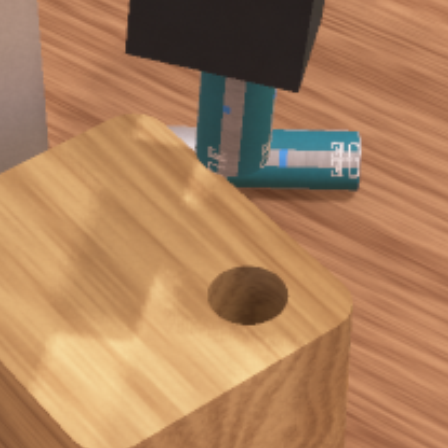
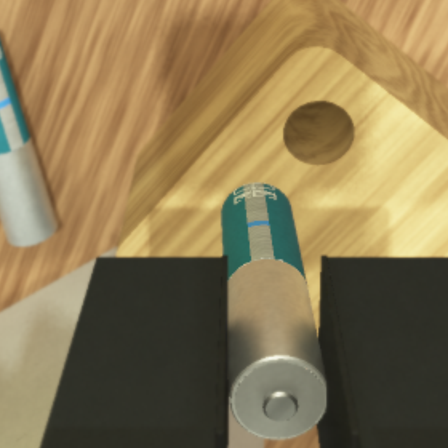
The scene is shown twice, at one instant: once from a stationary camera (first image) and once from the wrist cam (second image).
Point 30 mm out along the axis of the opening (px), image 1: [248, 140]
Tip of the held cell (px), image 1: [232, 151]
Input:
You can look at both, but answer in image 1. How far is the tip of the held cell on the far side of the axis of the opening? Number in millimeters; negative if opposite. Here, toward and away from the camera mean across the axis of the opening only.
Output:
11
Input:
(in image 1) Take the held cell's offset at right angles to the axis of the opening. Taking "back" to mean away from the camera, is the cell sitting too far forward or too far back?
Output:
too far back
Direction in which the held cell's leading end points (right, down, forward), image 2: [-0.03, -0.34, 0.94]
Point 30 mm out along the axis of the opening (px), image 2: [335, 231]
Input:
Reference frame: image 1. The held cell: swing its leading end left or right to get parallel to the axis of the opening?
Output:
Right
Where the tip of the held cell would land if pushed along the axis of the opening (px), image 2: [254, 159]
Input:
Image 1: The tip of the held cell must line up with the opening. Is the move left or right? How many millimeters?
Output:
Right, 2 mm
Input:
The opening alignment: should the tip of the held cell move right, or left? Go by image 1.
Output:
Right
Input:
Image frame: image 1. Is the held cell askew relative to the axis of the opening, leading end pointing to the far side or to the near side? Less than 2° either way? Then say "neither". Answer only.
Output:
Far side
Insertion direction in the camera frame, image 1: [0.00, 0.75, 0.66]
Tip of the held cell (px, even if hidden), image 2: [256, 214]
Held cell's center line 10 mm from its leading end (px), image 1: [236, 101]
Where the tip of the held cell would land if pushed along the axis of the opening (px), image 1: [232, 240]
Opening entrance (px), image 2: [318, 133]
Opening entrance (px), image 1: [247, 295]
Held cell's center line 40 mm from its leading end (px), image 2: [276, 377]
